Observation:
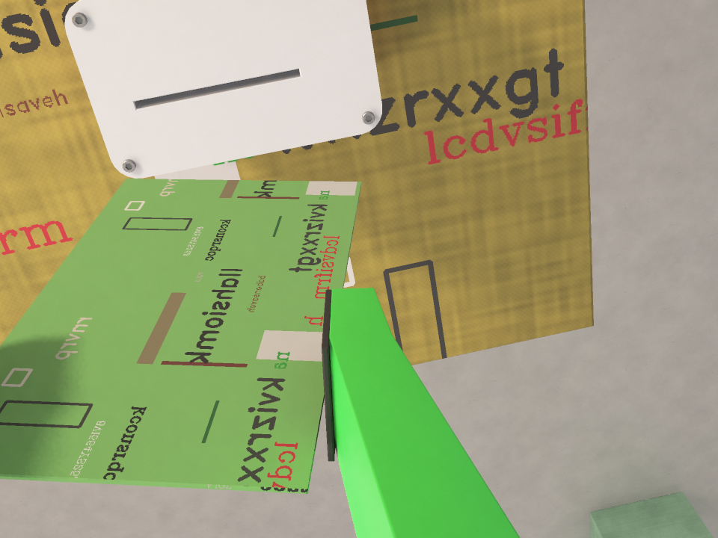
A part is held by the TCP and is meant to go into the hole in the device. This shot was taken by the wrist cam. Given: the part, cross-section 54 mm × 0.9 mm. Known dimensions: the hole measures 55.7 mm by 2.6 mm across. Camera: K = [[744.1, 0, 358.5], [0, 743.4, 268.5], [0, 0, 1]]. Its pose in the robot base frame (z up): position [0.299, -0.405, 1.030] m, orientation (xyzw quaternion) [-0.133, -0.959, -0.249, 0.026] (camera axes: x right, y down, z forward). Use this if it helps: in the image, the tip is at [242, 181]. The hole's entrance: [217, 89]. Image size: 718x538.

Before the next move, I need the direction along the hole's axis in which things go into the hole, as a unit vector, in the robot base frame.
[0.00, 0.00, -1.00]
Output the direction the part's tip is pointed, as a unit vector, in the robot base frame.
[-0.21, -0.05, -0.98]
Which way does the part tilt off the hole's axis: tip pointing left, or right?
right
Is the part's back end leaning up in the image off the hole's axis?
no
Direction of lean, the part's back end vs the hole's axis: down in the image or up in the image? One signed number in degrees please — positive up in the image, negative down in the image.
-6
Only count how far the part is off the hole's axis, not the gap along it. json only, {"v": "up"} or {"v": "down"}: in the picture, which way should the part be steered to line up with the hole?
{"v": "down"}
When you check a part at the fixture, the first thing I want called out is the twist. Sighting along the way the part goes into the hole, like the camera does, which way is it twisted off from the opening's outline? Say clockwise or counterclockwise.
clockwise
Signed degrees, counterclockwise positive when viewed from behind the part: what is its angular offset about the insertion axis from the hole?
-8
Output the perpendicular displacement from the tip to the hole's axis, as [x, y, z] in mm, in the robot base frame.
[10.4, -0.3, 0.0]
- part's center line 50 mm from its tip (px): [180, 315]
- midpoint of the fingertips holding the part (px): [149, 347]
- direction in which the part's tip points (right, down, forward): [0.08, -0.56, 0.83]
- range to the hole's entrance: 25.9 cm
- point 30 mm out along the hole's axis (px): [212, 115]
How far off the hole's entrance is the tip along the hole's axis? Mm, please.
Can't tell exactly when looking along the axis: probably 88 to 114 mm. A side view would settle it.
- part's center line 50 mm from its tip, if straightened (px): [236, 290]
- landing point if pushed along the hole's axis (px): [248, 81]
